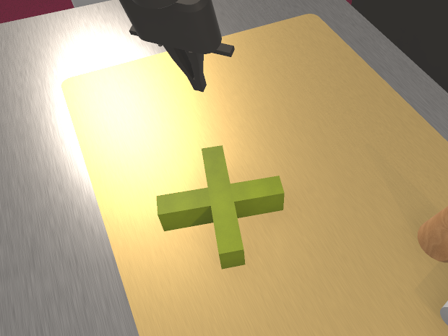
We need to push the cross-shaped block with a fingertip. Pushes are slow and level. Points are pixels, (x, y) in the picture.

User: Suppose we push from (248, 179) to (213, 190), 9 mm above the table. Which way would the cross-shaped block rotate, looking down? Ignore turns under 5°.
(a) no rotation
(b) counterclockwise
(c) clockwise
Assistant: b
